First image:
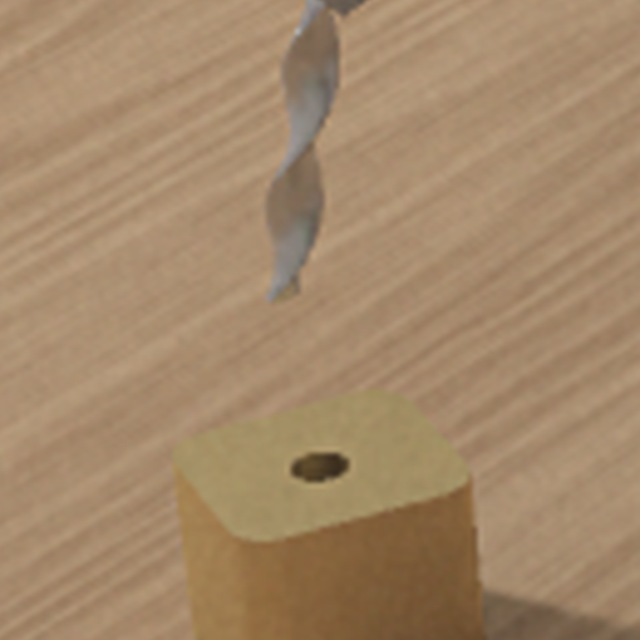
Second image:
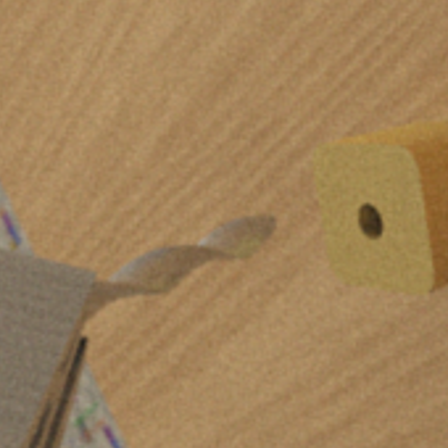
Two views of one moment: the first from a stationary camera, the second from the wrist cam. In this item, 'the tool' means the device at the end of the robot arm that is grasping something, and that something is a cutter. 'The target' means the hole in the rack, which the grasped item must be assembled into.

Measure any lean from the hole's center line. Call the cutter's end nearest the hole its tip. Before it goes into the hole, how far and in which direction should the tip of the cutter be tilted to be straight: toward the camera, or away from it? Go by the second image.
11° toward the camera

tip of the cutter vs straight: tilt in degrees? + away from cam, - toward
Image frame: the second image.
+11°

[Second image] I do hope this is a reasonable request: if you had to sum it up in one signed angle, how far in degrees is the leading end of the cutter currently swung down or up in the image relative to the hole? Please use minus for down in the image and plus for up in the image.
+4°

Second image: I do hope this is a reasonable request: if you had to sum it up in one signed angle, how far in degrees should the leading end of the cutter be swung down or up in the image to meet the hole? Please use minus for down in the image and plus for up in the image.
-4°
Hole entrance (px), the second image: (370, 221)
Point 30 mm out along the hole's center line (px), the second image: (225, 268)
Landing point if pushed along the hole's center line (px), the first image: (301, 453)
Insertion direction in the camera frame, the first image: [0.00, 0.86, 0.51]
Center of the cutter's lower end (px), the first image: (283, 292)
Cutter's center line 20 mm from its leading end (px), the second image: (172, 267)

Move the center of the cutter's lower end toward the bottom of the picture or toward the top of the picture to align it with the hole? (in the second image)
Down

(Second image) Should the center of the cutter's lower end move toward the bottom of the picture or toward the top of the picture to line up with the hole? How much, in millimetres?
4.1 mm down
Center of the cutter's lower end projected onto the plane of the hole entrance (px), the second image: (364, 200)
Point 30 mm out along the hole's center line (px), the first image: (295, 233)
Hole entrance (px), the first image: (320, 466)
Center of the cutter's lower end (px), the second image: (266, 228)

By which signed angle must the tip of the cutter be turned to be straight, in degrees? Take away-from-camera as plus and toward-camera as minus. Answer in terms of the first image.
+2°
